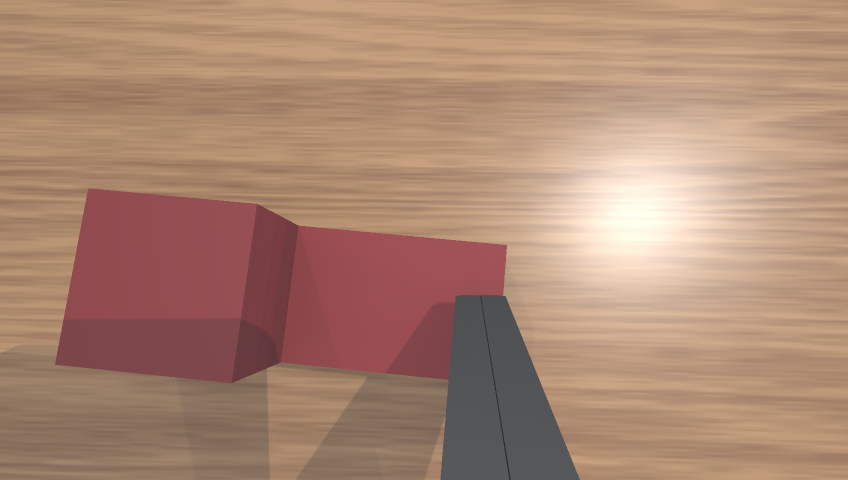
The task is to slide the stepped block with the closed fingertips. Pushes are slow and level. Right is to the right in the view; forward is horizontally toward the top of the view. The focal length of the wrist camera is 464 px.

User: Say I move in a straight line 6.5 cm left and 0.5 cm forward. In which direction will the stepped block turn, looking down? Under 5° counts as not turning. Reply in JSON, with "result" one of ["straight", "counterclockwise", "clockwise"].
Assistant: {"result": "straight"}
